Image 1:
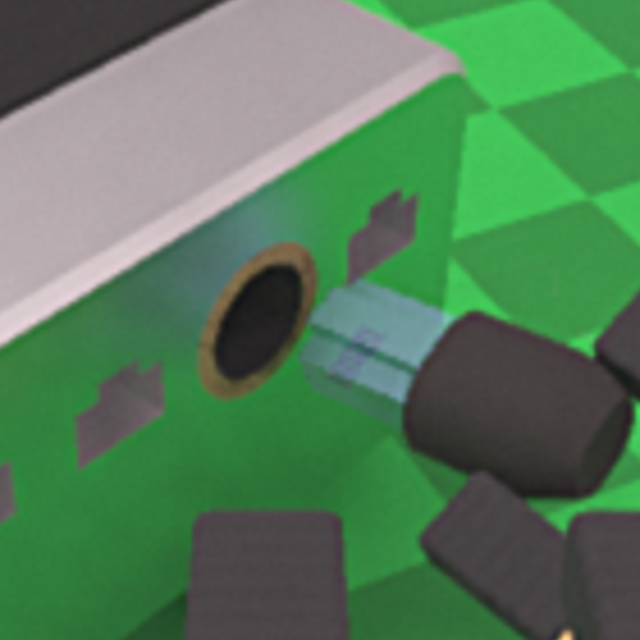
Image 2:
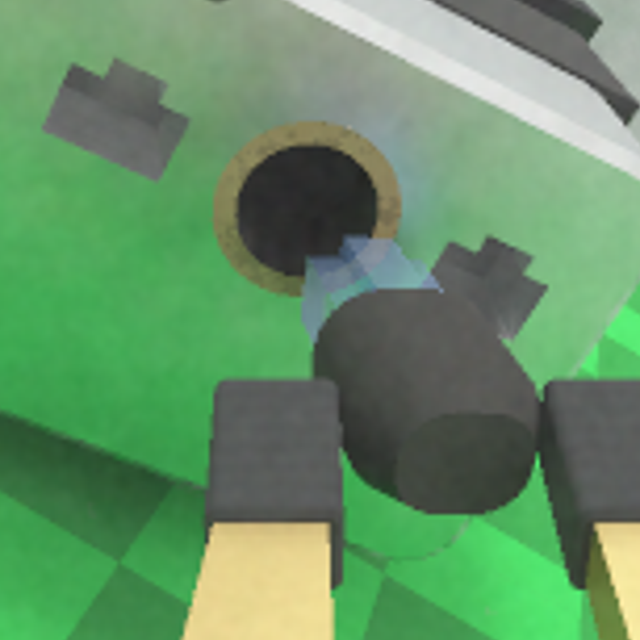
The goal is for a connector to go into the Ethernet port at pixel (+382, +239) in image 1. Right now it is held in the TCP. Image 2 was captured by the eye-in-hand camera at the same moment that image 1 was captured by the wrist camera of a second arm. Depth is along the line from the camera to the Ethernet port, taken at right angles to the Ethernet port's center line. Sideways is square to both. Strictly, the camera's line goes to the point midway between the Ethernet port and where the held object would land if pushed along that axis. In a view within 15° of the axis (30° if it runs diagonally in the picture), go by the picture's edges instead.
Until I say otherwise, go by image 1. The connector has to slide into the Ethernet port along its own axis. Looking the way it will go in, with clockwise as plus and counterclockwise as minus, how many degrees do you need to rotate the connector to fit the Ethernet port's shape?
+21°
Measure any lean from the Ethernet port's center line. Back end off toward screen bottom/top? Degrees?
Toward screen top, 7°
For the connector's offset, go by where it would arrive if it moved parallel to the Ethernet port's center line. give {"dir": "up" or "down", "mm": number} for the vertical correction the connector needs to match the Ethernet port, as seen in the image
{"dir": "up", "mm": 11.9}
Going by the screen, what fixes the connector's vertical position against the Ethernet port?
Bring it higher
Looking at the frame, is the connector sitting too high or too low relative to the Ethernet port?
Too low
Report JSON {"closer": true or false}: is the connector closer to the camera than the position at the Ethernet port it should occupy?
{"closer": true}
